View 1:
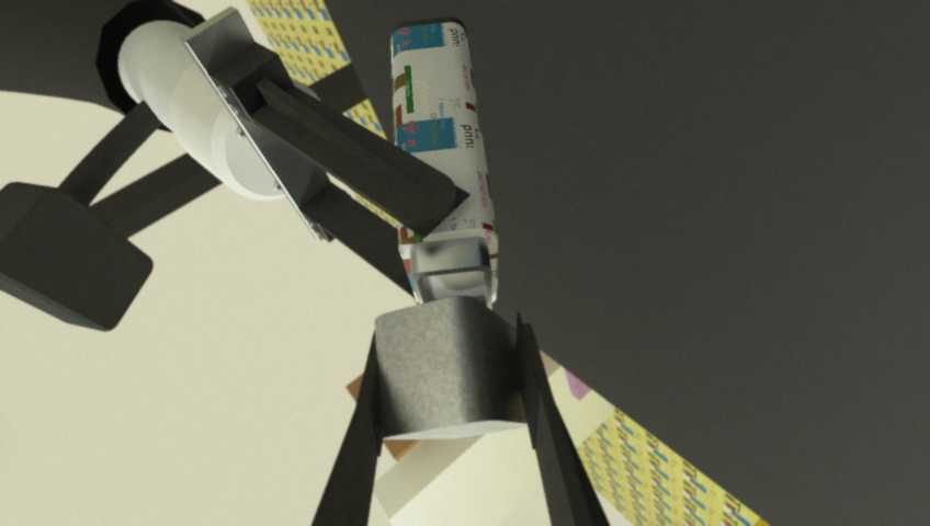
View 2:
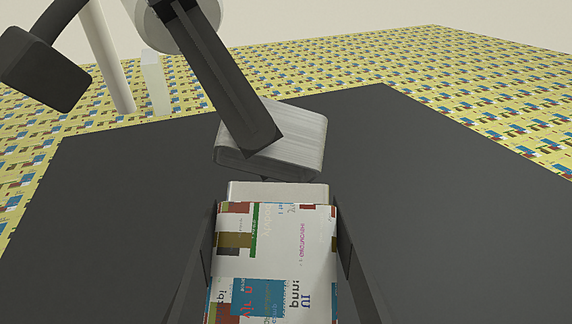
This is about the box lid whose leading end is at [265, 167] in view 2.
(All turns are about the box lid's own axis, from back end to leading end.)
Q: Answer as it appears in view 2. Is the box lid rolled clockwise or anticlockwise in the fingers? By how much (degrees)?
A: 22° clockwise

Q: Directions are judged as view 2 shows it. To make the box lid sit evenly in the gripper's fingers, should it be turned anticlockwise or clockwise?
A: Anticlockwise
